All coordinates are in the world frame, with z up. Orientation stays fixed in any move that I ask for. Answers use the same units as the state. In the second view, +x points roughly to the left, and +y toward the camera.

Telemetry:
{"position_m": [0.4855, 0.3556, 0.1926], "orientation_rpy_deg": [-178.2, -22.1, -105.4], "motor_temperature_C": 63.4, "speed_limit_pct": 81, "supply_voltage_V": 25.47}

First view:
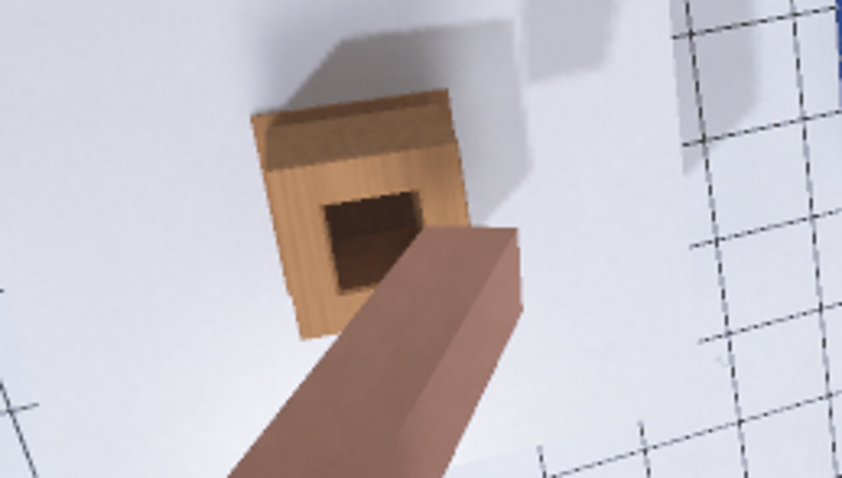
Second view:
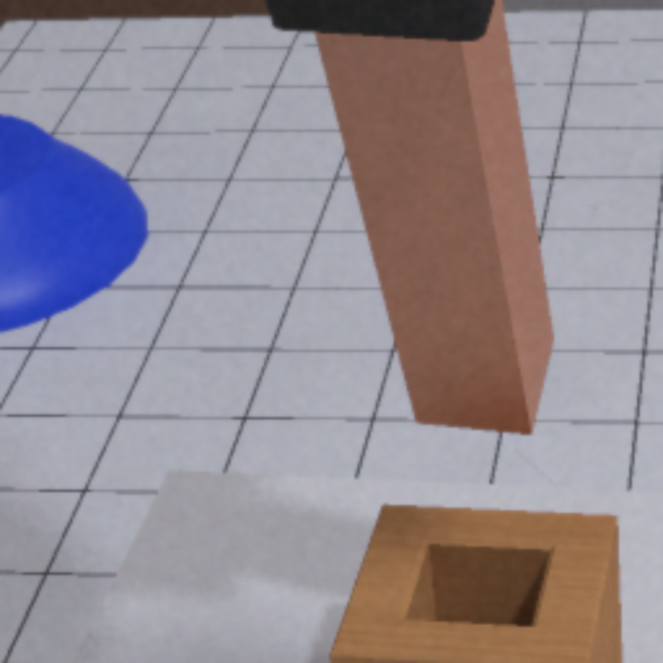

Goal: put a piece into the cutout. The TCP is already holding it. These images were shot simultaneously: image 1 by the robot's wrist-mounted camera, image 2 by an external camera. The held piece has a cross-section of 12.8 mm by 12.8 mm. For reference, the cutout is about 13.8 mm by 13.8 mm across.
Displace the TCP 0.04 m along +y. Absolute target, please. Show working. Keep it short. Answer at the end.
Now at [0.4855, 0.3556, 0.1926]
Move by [0.0000, 0.0400, 0.0000]
x: 0.4855 + 0.0000 = 0.4855
y: 0.3556 + 0.0400 = 0.3956
z: 0.1926 + 0.0000 = 0.1926
So: [0.4855, 0.3956, 0.1926]
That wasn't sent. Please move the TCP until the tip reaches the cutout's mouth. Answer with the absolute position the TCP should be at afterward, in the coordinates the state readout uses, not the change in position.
[0.4877, 0.3669, 0.1742]
